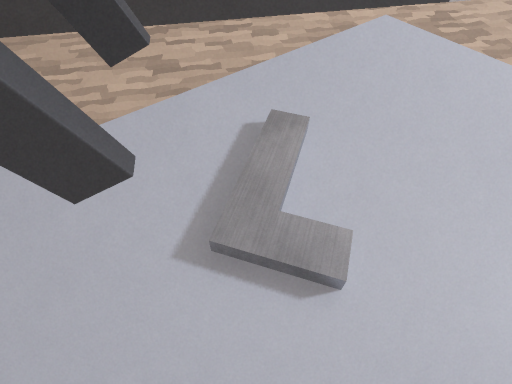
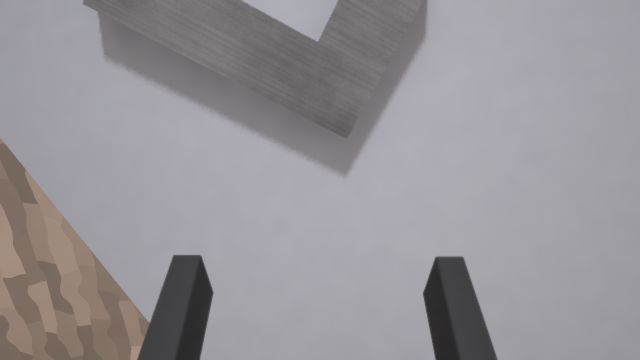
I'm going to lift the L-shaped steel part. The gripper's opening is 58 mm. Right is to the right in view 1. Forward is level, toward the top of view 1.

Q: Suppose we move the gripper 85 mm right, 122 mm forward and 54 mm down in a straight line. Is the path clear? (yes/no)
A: yes
